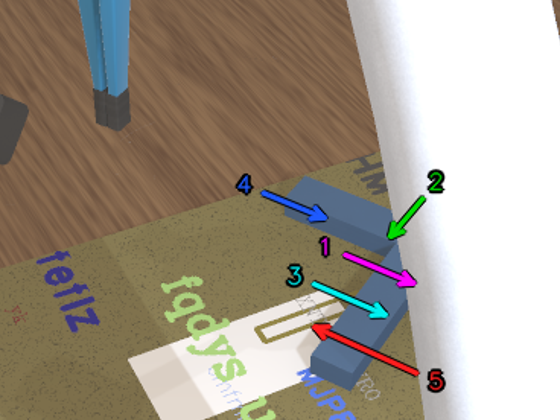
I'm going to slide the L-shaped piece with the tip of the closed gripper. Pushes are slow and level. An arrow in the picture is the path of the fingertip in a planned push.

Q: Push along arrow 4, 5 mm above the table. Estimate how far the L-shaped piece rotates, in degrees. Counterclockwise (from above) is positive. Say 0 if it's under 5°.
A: -7
